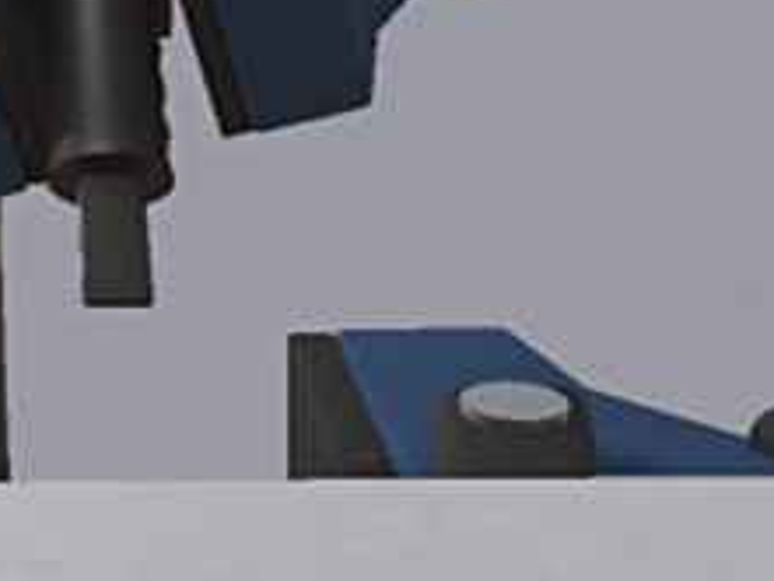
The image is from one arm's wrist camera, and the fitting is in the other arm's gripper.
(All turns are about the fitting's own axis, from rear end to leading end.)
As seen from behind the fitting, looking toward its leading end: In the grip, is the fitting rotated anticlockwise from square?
Yes
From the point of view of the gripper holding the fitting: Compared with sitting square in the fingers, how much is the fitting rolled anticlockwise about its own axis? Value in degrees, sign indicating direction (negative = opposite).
16.8
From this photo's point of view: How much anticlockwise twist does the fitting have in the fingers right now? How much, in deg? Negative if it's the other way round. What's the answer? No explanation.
-16.8
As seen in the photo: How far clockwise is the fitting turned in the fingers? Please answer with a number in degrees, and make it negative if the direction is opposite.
16.8
